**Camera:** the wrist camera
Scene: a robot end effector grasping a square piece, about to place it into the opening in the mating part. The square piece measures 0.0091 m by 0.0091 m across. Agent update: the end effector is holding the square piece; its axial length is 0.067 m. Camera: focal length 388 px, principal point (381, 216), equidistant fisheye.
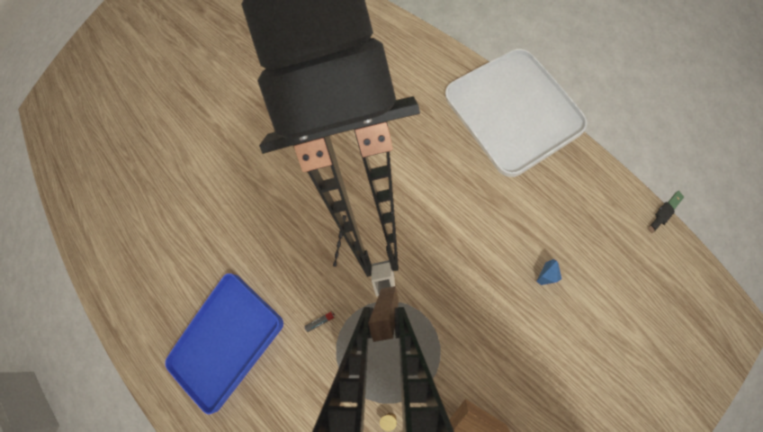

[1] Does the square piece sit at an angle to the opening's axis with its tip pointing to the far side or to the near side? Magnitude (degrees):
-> Far side, 19 degrees
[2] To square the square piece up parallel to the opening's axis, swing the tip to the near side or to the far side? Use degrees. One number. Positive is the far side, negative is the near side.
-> -19
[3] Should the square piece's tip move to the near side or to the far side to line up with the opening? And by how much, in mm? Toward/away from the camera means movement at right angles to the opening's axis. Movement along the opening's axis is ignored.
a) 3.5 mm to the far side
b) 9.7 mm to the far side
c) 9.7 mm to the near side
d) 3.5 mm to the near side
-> a
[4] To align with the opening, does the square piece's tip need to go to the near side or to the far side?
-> Far side
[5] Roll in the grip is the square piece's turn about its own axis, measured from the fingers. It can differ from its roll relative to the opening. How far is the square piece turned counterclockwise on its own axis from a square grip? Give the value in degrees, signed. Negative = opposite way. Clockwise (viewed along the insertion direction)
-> 13
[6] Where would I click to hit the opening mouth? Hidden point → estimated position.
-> (383, 286)
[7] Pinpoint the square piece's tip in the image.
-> (389, 294)
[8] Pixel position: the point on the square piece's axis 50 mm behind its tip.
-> (383, 319)
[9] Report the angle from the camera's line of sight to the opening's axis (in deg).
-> 32 degrees
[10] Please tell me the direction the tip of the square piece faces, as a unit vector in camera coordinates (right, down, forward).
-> [0.08, -0.04, 1.00]
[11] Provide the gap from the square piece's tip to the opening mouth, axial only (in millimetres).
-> 14.8 mm
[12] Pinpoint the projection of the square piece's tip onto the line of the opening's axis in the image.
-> (383, 299)
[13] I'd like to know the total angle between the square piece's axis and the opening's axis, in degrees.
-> 20 degrees
